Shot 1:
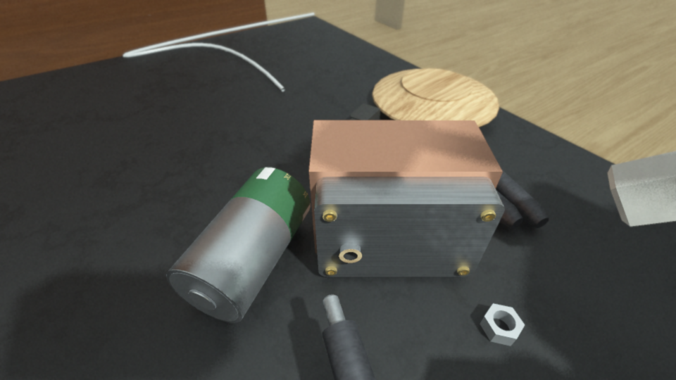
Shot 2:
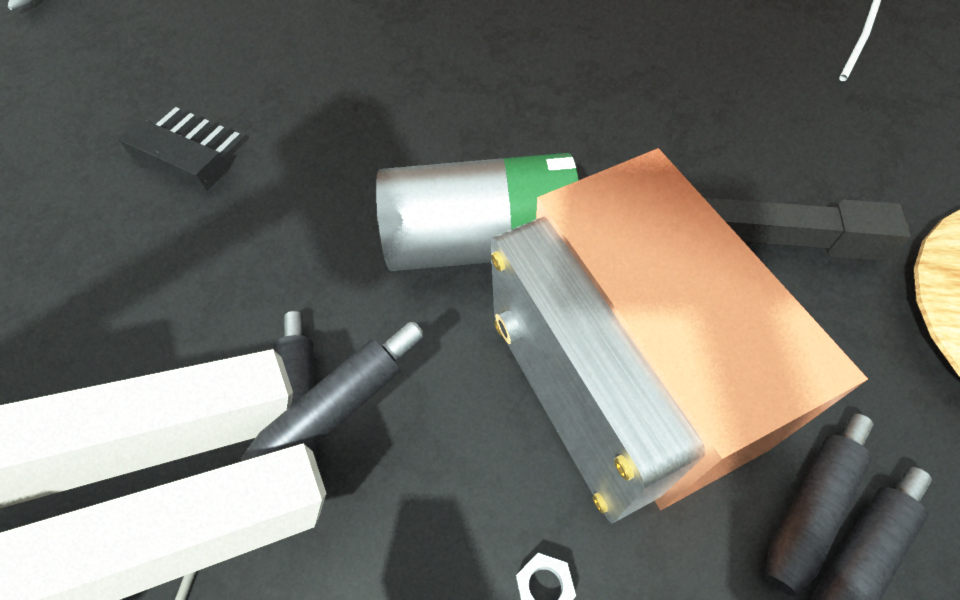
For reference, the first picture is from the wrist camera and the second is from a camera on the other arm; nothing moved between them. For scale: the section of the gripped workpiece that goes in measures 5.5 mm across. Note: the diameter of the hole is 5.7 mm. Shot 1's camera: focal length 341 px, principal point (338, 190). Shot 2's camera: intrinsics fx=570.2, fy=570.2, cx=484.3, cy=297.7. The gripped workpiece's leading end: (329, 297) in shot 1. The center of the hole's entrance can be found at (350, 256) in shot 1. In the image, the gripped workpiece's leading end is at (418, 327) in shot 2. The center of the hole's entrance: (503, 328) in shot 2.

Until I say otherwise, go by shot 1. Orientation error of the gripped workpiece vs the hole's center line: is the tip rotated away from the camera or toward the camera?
Toward

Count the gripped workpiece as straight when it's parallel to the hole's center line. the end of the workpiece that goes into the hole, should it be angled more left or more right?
right

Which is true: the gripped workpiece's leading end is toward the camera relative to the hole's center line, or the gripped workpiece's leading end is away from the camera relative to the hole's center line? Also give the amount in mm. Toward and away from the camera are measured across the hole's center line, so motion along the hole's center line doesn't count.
5.8 mm toward
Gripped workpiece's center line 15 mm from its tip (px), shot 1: (343, 341)
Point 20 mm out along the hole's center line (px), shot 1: (352, 302)
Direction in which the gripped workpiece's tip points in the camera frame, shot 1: [-0.29, -0.70, 0.65]
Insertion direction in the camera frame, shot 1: [0.00, -0.69, 0.73]
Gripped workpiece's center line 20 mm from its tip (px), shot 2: (359, 378)
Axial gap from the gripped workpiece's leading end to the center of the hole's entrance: 21.1 mm
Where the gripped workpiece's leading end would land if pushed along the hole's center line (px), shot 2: (489, 296)
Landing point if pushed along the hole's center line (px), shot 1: (330, 247)

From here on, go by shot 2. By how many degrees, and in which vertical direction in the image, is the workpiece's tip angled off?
17° up

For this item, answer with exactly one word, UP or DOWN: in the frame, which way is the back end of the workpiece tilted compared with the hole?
DOWN
